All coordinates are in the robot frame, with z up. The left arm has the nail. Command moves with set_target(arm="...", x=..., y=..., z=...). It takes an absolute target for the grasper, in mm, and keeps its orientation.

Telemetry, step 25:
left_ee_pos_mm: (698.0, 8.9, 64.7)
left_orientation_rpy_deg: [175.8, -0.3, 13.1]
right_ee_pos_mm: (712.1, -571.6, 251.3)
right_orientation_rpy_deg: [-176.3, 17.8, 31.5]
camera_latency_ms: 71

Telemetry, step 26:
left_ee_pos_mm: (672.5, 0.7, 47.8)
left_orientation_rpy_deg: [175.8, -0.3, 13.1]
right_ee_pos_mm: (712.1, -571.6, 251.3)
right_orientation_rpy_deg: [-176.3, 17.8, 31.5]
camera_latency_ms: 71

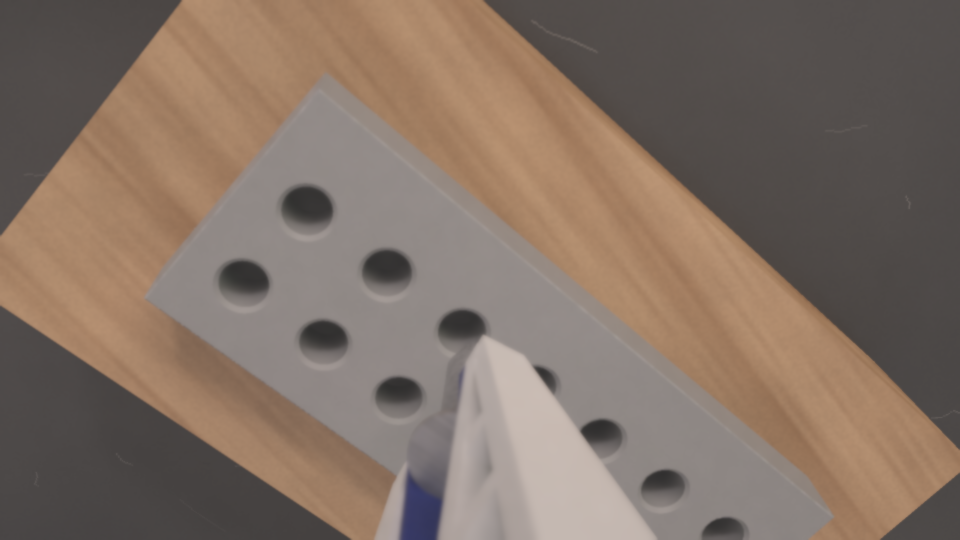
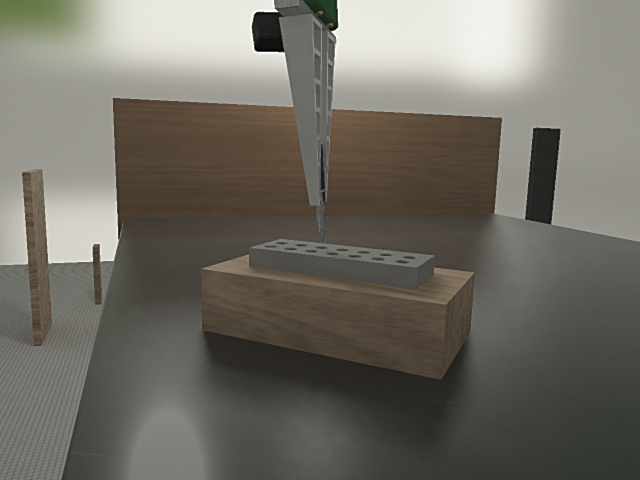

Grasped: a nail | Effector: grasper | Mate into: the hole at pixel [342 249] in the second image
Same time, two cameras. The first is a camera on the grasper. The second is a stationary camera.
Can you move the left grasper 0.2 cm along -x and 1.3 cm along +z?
set_target(arm="left", x=670.5, y=0.7, z=60.8)
